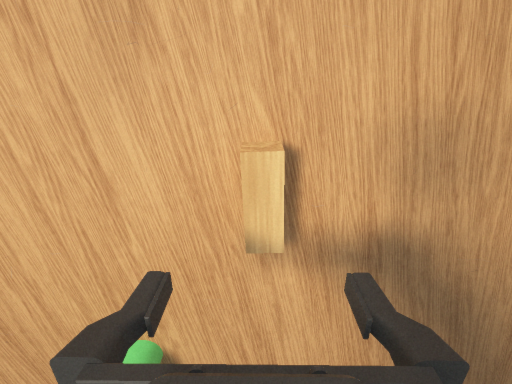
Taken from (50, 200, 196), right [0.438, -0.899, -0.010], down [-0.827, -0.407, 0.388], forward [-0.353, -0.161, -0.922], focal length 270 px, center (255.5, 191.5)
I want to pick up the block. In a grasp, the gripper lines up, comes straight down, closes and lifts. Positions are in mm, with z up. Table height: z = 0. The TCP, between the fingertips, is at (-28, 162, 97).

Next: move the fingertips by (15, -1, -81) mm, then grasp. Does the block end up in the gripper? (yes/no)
yes
